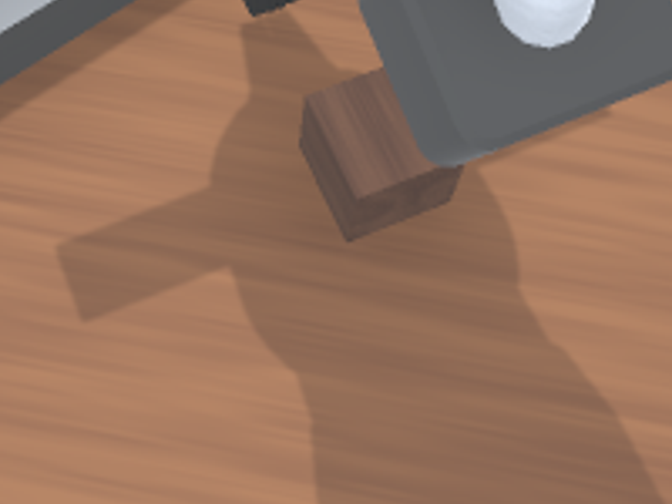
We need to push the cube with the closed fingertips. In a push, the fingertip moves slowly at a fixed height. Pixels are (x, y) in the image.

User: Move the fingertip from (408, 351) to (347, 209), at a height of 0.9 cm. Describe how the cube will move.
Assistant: It slides, and turns clockwise by about 20° (seen from above).

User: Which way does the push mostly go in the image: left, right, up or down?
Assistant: up
